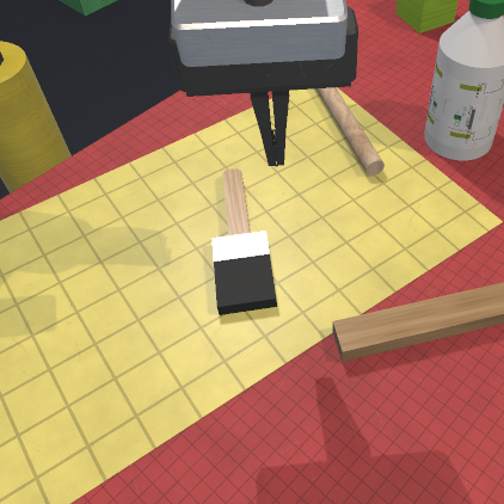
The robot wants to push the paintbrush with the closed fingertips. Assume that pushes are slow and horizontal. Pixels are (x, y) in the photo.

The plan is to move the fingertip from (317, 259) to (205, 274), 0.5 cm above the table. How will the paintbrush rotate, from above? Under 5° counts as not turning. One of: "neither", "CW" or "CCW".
CW

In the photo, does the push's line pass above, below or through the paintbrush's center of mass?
Below it

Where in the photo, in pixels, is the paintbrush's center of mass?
(240, 245)
